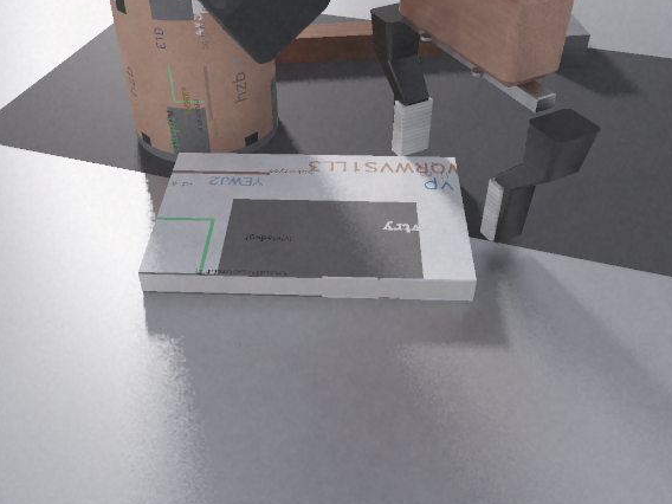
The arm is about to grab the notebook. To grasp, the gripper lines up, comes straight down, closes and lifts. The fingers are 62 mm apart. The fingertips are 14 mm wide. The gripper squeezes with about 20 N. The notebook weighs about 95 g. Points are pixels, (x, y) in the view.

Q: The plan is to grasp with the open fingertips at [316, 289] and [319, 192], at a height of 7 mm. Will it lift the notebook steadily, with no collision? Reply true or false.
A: false
